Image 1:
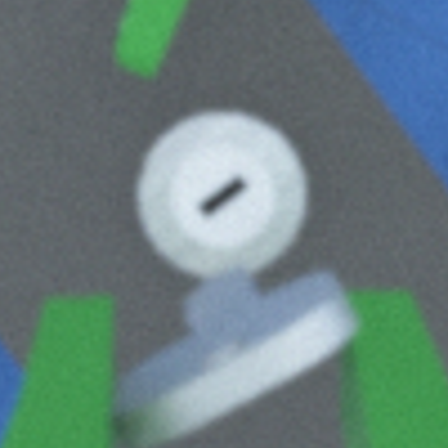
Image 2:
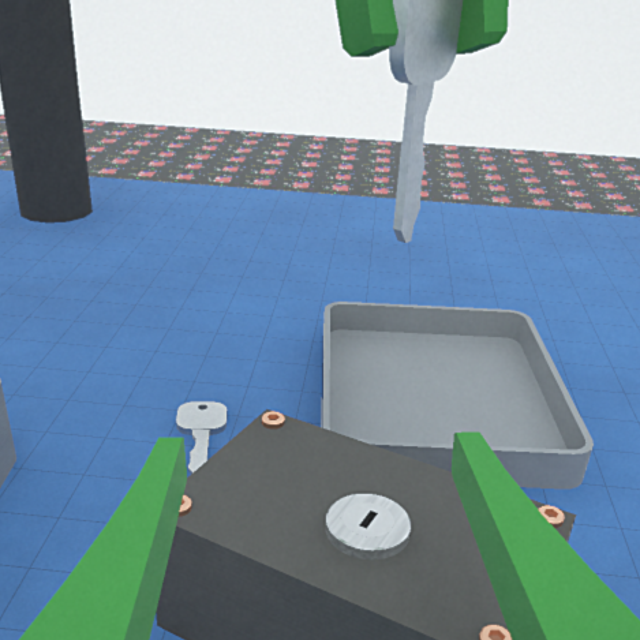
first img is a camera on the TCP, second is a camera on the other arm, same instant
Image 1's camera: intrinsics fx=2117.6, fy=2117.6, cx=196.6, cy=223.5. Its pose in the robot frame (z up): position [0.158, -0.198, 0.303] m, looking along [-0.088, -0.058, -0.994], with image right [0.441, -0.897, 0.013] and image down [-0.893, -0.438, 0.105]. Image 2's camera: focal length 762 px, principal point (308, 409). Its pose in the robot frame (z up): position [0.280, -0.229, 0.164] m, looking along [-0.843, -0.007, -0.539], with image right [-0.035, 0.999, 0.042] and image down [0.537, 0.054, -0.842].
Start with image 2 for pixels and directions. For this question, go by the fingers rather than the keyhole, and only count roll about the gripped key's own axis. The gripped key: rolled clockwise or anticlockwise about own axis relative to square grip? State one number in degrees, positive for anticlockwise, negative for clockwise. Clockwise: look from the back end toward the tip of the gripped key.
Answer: 28
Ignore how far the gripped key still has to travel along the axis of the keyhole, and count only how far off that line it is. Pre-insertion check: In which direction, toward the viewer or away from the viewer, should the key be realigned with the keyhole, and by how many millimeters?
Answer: Toward the viewer, 2.7 mm
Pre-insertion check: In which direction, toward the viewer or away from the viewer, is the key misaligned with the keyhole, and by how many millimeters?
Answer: Away from the viewer, 2.7 mm
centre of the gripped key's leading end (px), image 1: (217, 285)
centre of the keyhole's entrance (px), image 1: (222, 196)
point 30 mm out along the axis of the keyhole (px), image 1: (229, 222)
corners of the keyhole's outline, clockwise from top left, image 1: (195, 205), (239, 173), (249, 187), (206, 219)
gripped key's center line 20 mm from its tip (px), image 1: (223, 319)
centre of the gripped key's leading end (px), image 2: (404, 240)
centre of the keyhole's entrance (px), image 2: (368, 519)
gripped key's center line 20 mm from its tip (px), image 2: (416, 134)
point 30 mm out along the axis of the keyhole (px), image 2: (380, 415)
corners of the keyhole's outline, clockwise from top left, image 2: (370, 510), (378, 513), (366, 528), (358, 525)
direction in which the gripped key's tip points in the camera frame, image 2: [-0.04, 0.84, 0.54]
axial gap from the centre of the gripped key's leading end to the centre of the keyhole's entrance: 68.9 mm
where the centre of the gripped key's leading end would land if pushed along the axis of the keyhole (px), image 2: (373, 512)
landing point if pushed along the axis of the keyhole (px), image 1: (204, 210)
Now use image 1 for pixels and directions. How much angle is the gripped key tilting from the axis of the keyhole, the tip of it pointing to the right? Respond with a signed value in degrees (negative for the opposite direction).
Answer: 0
